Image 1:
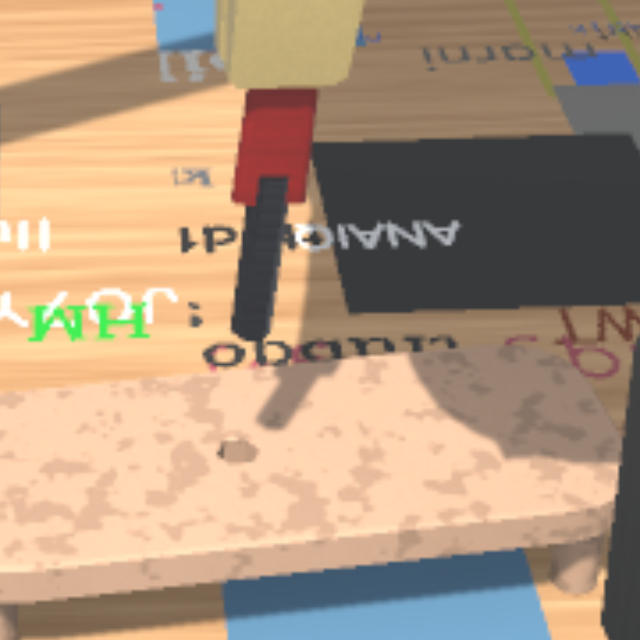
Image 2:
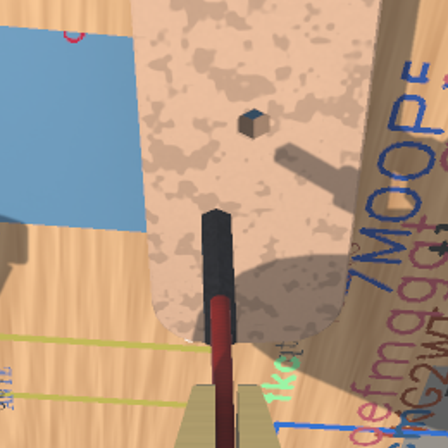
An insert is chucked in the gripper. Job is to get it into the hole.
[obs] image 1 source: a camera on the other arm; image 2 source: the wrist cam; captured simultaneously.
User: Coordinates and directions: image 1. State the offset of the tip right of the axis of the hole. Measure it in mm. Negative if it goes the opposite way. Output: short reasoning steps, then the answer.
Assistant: Tip at (250, 331), hole at (238, 450)
Gap along the axis ≈ 18.7 mm
Pushed straight in, it lands at (246, 481)
Its miss has a component of 8.9 px right
Scale that way ≈ 9.68 px/mm
Offset = 8.9 / 9.68 = 0.9 mm
Final answer: 0.9
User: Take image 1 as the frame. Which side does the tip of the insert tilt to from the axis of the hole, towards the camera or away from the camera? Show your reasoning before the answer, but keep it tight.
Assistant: If it were straight, the insert would be seen about 55° from end-on
It's seen about 57° from end-on
Its tail end leans 57 - 55 = 2° away from the camera, so its tip points towards the camera
Final answer: towards
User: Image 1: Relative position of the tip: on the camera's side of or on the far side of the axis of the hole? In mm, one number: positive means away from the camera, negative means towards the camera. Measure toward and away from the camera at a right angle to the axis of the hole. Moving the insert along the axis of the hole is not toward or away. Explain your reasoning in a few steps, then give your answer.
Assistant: Image 1: tip at (250, 331), hole at (238, 450)
Image 2: tip at (216, 220), hole at (254, 125)
Let g be the gap along the axis, d the offset away from image 1's camera, and s the offset to the right in image 1
s ≈ 0.9 mm
In image 1 it looks 11.5 mm out along the axis: 0.79 g + 0.62 d = 11.5
In image 2 it looks -5.2 mm across the axis (right is positive): 0.96 d - 0.29 s = -5.2
Solving: g = 18.6 mm, d = -5.1 mm
Final answer: -5.1
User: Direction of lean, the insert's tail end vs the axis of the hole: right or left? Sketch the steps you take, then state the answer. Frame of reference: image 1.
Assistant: Tip at (250, 331)
20 mm back along its center line: (274, 149)
If it were straight, that would be at (255, 151)
The difference has a component of 19.5 px right
At about 10.97 px/mm, that's 19.5 / 10.97 = 1.8 mm
Its tail end leans asin(1.8 / 20) = 5° that way, so its tip points left
Final answer: right
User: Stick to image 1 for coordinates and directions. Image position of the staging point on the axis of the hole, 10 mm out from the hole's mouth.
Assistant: (240, 372)
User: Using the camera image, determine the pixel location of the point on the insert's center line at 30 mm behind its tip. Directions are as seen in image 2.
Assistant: (224, 430)
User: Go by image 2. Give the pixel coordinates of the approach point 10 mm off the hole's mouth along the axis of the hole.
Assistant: (257, 174)
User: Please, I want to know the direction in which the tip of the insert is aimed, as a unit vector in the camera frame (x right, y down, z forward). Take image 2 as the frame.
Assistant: [-0.02, -0.86, 0.52]
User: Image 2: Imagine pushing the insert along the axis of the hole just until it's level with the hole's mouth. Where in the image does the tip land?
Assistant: (213, 124)
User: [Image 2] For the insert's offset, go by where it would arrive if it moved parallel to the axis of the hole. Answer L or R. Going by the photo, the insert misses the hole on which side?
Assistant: L
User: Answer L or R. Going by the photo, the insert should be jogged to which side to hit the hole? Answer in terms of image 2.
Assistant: R
